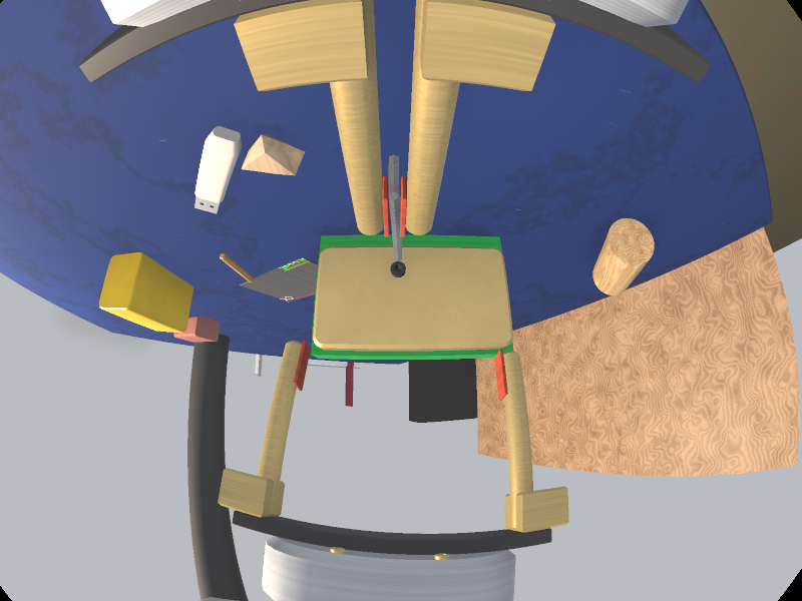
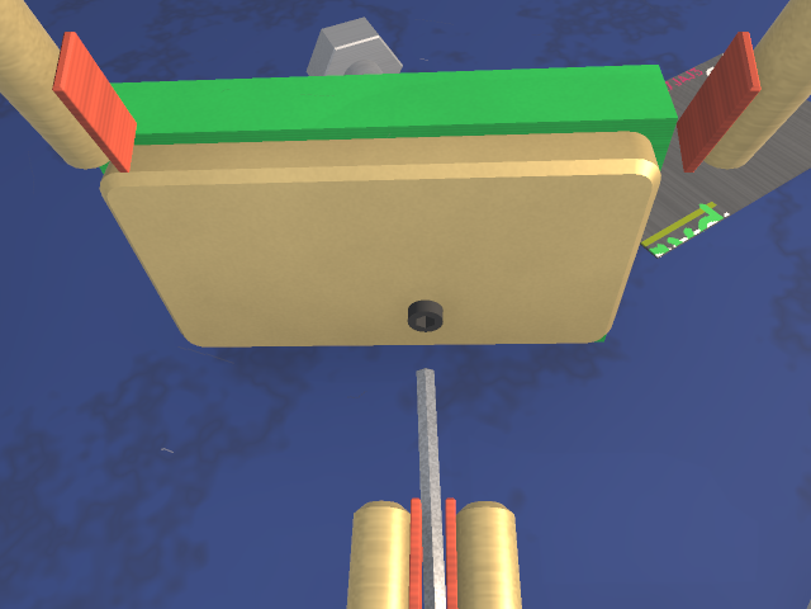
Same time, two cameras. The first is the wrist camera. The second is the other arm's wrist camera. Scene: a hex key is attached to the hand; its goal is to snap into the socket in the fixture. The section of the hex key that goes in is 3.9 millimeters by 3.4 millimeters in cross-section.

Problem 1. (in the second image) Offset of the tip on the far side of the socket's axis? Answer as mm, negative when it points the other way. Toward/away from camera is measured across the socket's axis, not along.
0

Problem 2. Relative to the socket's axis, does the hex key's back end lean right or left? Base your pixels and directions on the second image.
right

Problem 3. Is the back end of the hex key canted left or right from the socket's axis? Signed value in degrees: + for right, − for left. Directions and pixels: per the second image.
2

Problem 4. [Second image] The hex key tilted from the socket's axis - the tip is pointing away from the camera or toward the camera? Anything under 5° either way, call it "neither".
neither
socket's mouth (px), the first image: x=398, y=268
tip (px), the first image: x=398, y=257
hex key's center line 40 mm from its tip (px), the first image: x=394, y=199
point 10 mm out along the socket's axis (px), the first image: x=398, y=259
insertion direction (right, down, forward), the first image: [0.00, 0.32, 0.95]
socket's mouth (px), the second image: x=425, y=321
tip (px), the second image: x=425, y=372
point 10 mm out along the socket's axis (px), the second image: x=425, y=363
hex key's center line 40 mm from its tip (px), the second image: x=434, y=597
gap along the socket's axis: 12 mm
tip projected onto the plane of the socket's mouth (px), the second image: x=425, y=320
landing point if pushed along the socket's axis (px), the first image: x=398, y=269
